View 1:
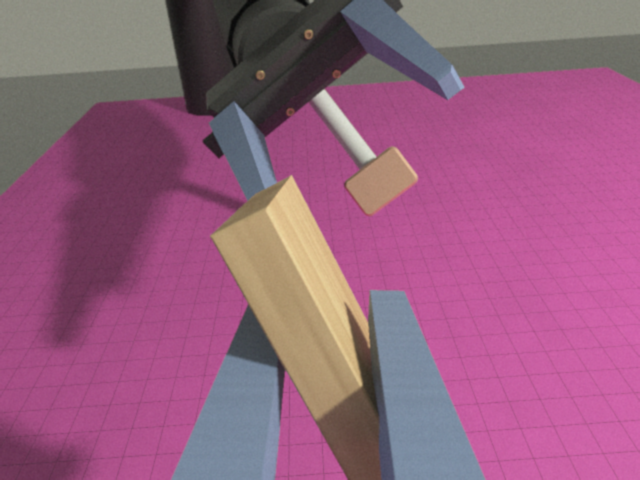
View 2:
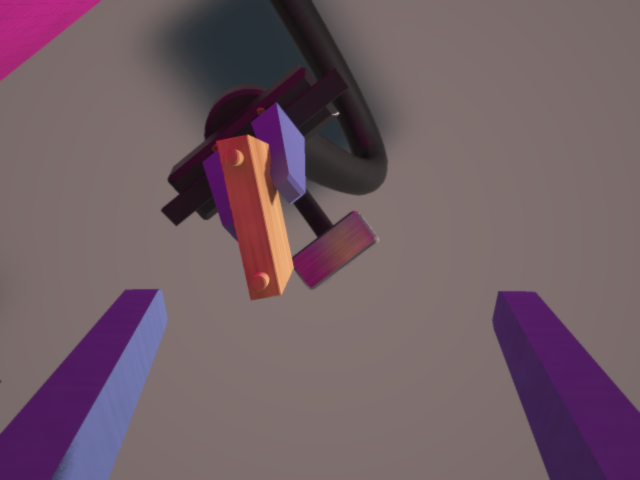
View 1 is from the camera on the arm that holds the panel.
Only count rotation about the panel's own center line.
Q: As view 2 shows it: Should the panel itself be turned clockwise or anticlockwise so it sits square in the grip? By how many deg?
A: anticlockwise, 27°
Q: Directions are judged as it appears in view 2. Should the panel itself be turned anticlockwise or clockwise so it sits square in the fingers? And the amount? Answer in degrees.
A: anticlockwise, 27°
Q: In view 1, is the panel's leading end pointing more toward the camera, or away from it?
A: away
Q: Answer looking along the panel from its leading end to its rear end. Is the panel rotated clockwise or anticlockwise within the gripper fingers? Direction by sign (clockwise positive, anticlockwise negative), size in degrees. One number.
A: 27
